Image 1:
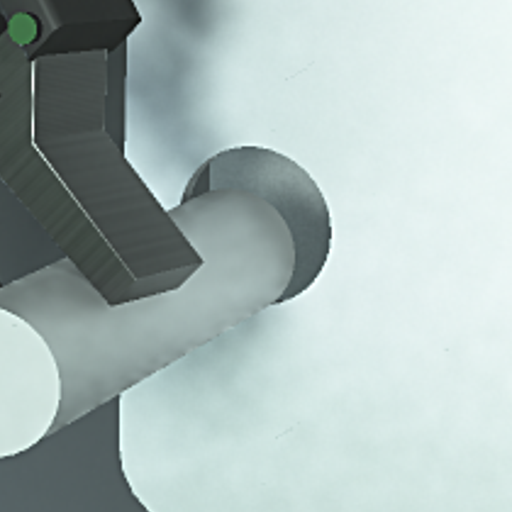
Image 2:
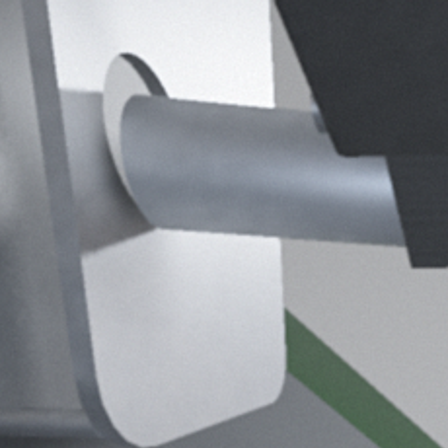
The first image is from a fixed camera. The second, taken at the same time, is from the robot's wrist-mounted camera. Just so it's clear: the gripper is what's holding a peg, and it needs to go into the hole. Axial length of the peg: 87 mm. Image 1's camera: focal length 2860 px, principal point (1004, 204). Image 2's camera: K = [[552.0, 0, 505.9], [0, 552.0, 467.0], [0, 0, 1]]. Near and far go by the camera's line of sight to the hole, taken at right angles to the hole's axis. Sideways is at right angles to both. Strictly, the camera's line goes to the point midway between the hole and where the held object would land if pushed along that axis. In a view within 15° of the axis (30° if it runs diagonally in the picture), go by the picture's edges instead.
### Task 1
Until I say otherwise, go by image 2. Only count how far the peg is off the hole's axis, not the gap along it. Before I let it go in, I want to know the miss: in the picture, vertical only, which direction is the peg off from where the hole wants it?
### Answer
Down

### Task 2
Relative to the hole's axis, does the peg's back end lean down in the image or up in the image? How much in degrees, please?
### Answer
down, 1.0°

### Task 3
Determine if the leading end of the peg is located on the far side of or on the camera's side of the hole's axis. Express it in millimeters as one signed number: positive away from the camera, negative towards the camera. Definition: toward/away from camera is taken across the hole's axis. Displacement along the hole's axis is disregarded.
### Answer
-3.9

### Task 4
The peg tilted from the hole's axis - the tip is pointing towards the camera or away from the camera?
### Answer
towards

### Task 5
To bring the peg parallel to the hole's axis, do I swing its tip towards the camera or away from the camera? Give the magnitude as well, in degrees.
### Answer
away, 2.0°
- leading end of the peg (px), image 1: (232, 251)
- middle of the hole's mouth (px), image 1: (254, 226)
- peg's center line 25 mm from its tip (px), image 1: (171, 284)
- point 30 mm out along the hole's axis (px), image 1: (174, 261)
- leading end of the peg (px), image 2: (154, 165)
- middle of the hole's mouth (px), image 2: (151, 143)
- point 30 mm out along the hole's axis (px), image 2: (318, 155)
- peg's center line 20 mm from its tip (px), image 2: (269, 175)
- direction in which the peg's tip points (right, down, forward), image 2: [-0.99, -0.03, -0.11]
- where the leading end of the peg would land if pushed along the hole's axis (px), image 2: (144, 164)
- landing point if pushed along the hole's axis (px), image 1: (237, 249)

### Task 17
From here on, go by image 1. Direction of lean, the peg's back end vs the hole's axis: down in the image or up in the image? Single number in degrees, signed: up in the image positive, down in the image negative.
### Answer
-1.5

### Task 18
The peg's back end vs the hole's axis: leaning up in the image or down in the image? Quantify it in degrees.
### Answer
down, 1.5°
